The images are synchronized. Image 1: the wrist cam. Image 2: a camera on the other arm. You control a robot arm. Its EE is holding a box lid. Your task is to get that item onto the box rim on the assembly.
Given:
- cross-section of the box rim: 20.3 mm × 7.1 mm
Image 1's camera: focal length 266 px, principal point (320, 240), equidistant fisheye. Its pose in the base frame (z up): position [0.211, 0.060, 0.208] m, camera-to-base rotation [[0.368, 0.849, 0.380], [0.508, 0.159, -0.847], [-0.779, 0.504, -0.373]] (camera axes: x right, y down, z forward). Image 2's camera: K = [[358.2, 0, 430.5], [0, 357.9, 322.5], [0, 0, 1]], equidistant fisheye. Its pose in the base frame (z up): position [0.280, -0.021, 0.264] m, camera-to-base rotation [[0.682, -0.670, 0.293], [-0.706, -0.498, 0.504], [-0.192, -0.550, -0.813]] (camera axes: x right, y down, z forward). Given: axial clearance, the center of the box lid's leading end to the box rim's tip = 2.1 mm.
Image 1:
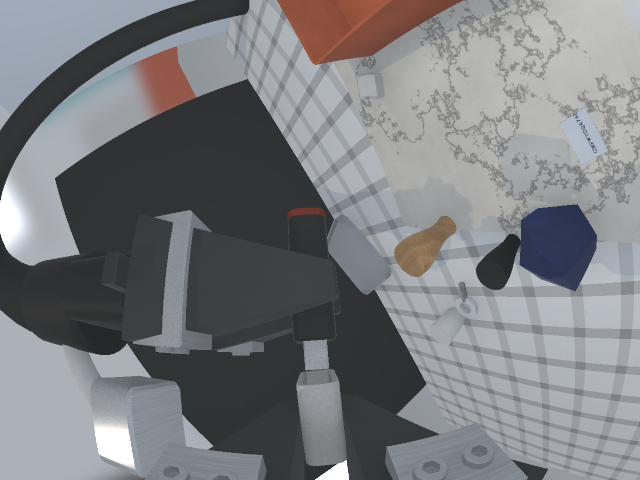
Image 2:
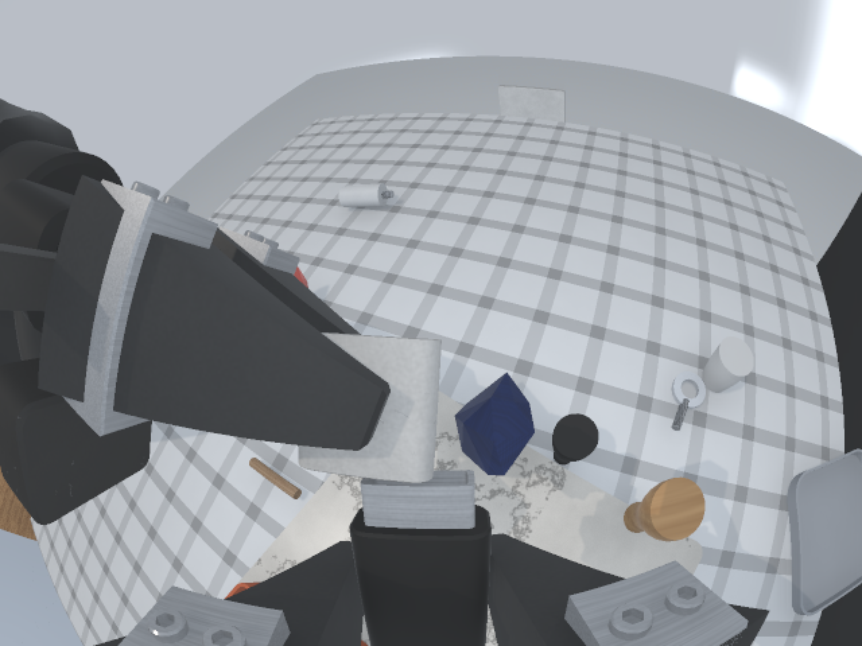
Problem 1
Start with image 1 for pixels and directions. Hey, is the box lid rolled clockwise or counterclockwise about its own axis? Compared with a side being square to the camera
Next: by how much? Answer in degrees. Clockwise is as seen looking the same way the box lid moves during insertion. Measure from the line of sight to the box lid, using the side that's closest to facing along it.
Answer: Counterclockwise, 1°

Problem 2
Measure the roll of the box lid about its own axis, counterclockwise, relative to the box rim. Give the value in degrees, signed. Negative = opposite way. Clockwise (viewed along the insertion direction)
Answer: 2

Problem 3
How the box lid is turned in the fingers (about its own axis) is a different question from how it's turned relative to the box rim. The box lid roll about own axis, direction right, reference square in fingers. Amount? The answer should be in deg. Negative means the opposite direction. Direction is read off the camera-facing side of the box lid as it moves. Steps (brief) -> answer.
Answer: Across its leading end, its midline runs from (298, 377) to (336, 374)
Square in the fingers, that would run from (298, 377) to (336, 374)
So it's rolled about 0°
Answer: 0

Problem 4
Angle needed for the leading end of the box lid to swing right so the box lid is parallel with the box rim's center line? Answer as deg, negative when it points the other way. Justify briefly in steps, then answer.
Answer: Leading end at (317, 376)
20 mm back along its center line: (324, 436)
If it were straight, that would be at (322, 438)
The difference has a component of 1.7 px right
At about 3.36 px/mm, that's 1.7 / 3.36 = 0.5 mm
Its back end leans asin(0.5 / 20) = 1° that way, so its leading end points left
Answer: 1

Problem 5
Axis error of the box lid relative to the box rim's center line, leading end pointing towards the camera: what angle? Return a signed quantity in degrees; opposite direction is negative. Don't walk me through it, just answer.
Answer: 5

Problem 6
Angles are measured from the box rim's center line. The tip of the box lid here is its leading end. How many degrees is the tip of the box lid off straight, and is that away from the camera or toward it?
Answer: 5°, toward the camera

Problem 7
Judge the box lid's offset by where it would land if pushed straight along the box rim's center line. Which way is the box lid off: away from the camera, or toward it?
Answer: toward

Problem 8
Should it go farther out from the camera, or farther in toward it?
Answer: Farther out from the camera, 9.4 mm.
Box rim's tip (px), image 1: (316, 367)
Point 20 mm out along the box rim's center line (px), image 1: (321, 424)
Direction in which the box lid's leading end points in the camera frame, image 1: [-0.10, -0.94, 0.32]
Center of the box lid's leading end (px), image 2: (366, 466)
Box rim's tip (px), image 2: (418, 478)
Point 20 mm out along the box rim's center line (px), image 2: (413, 370)
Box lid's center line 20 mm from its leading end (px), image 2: (370, 359)
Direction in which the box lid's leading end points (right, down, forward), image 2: [-0.06, 1.00, -0.03]
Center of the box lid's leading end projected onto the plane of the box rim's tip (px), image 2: (367, 476)
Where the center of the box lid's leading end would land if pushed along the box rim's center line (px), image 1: (316, 369)

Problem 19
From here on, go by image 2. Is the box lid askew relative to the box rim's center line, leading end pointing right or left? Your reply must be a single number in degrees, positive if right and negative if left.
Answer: -5

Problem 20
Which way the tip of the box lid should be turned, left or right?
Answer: It should be turned to the right.
